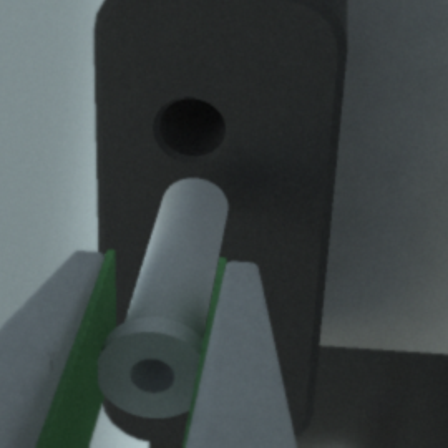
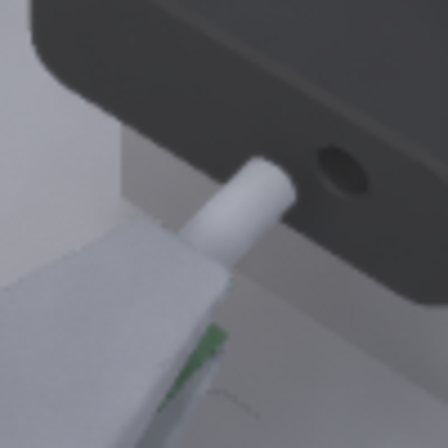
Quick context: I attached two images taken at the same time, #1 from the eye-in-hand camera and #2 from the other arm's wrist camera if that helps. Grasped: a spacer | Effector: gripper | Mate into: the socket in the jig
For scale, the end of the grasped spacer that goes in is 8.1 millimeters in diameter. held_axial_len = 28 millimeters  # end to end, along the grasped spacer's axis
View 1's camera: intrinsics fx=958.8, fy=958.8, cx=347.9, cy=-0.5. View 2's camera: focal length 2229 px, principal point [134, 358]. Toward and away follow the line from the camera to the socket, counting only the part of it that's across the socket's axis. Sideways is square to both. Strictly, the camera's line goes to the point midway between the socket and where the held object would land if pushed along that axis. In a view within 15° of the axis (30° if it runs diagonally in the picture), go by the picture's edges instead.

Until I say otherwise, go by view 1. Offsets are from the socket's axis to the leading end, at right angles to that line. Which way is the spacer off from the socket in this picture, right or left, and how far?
Right, 2.8 mm
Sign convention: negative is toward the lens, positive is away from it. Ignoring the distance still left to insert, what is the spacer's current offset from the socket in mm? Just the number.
6.5
